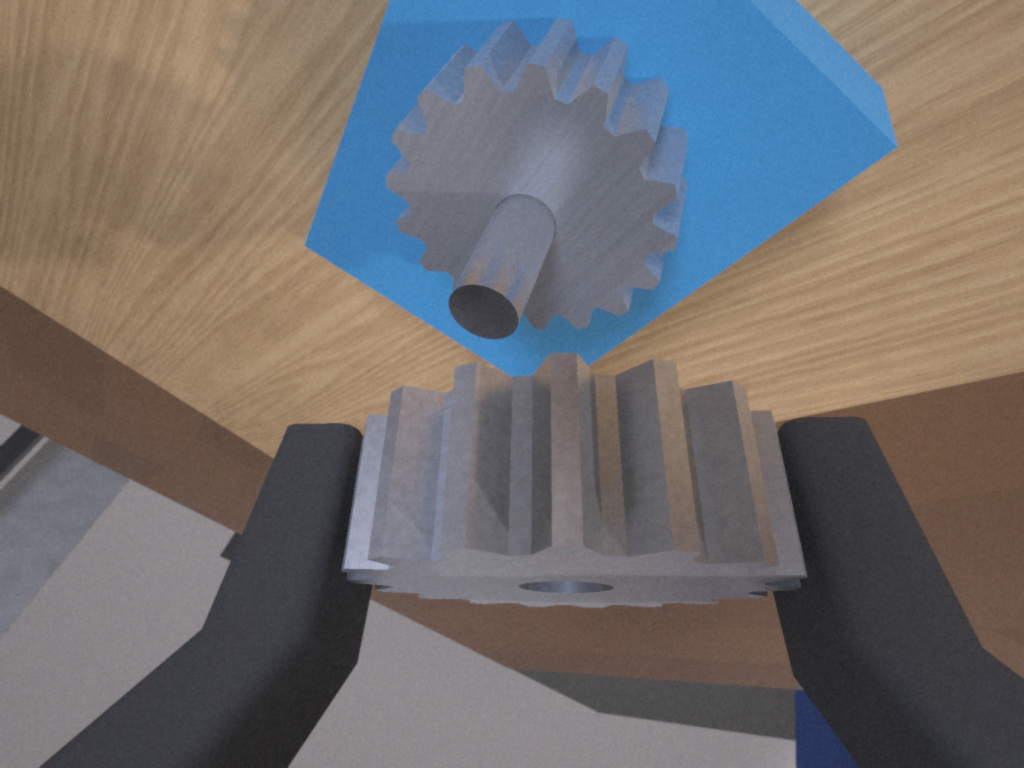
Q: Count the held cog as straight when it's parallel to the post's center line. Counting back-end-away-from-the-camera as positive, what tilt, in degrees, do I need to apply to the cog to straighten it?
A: -8 degrees
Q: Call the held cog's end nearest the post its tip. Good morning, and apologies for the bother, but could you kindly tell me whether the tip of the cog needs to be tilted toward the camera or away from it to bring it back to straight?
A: Away
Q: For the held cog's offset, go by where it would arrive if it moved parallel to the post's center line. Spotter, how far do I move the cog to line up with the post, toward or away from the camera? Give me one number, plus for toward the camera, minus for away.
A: +1.6 mm
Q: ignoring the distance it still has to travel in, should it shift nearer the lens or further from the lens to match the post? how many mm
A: nearer the lens, 1.6 mm
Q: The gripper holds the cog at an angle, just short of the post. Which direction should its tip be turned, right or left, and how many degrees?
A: Right, 17 degrees
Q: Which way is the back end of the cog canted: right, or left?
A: It's canted right.
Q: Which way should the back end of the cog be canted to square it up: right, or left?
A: It should be canted left.
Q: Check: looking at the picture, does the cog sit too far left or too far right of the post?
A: Too far right
